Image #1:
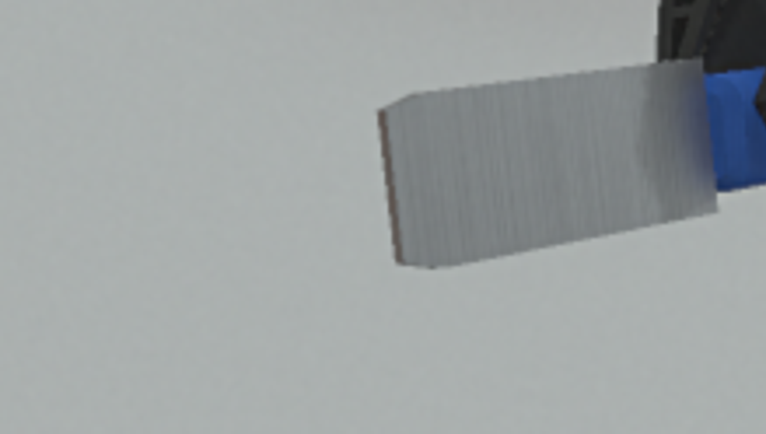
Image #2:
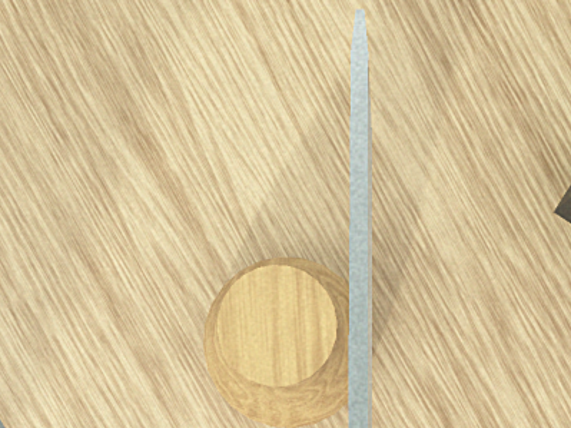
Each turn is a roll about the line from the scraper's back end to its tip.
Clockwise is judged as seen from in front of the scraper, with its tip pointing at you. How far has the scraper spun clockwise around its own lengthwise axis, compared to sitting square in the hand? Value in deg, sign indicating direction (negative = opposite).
4.4
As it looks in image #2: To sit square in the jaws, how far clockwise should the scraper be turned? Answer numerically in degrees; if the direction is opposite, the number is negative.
4.4
